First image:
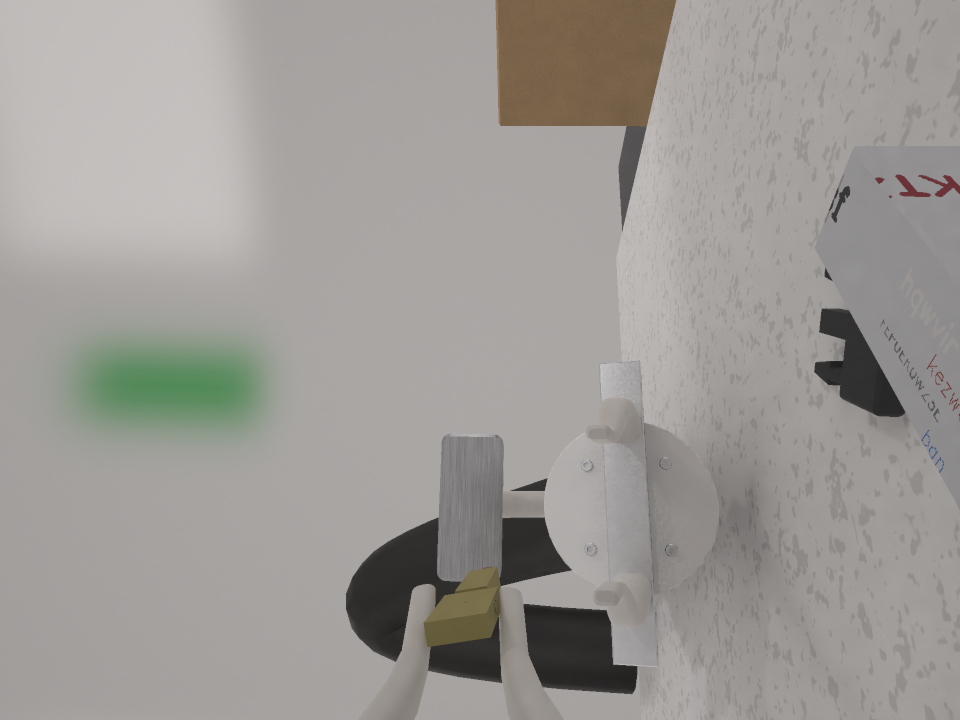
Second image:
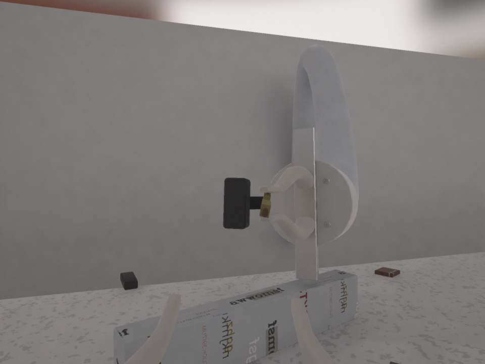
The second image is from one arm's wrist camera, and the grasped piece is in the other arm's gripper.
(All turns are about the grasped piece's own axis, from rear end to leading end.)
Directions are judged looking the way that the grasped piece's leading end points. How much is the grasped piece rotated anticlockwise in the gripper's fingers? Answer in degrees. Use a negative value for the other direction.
+12
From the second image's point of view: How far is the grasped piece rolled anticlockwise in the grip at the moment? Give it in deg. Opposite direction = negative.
-12
